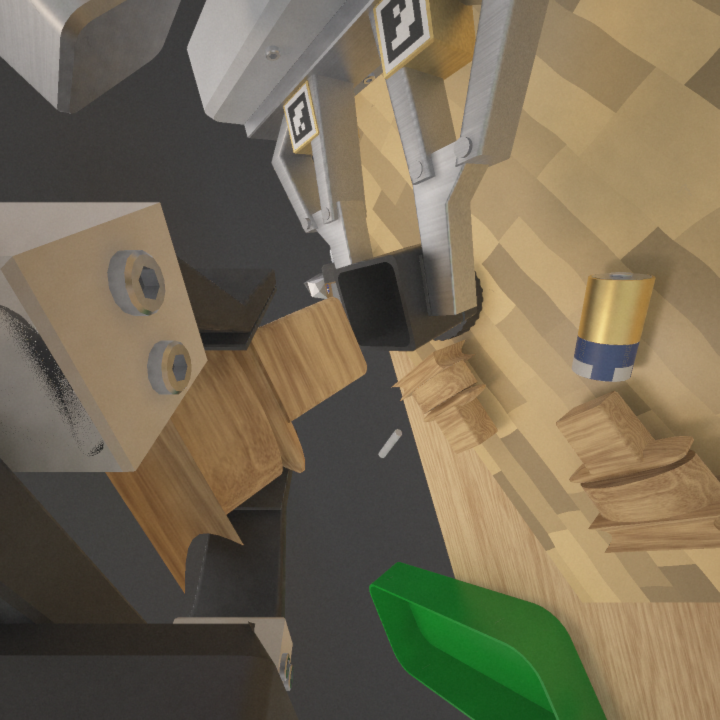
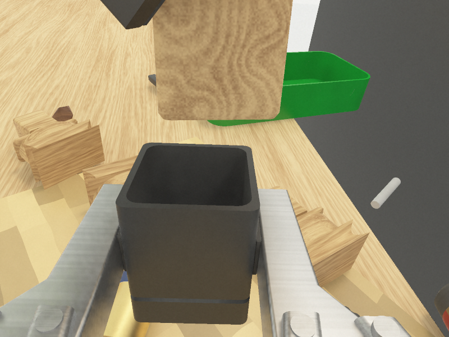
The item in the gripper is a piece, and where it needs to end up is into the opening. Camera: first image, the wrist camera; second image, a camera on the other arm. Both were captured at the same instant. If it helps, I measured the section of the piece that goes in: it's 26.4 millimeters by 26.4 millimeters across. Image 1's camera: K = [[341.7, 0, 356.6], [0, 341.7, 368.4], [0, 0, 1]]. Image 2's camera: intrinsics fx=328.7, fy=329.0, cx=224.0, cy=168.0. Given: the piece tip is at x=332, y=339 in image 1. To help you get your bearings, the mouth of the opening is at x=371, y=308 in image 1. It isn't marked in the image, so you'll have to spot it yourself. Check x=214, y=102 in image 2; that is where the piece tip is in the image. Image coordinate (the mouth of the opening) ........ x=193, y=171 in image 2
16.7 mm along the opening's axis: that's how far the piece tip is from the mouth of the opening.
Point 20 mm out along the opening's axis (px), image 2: x=192, y=95
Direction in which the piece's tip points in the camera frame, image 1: [0.70, -0.44, 0.56]
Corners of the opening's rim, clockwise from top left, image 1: x=335, y=273, x=391, y=260, x=412, y=347, x=356, y=345
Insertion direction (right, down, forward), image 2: [-0.04, 0.86, 0.50]
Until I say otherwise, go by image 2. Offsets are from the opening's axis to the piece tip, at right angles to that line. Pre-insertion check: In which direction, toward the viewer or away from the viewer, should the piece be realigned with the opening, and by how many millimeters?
Toward the viewer, 5.1 mm
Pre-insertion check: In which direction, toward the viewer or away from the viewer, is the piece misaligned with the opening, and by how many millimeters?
Away from the viewer, 5.1 mm
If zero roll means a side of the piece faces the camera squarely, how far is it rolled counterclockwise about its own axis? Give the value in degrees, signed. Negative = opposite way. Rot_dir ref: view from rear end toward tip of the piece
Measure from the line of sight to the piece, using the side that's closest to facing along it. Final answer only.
7
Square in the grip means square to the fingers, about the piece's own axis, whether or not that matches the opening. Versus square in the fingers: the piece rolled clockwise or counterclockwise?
Counterclockwise
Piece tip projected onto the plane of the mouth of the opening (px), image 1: x=366, y=323
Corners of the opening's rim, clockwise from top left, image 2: x=148, y=144, x=245, y=148, x=253, y=206, x=122, y=202
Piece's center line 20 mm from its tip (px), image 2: x=216, y=13
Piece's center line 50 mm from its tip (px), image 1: x=188, y=414
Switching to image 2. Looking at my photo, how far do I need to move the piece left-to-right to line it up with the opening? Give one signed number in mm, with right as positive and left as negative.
-5.2 mm
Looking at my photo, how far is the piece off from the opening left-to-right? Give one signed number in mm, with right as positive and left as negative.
+5.2 mm
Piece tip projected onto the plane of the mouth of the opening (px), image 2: x=213, y=161
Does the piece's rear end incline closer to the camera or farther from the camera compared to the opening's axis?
Farther
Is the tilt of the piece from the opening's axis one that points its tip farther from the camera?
No
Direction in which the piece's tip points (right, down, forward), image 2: [-0.04, 0.88, 0.47]
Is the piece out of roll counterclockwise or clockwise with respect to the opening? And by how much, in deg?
Counterclockwise, 8°
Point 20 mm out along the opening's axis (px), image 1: x=328, y=327
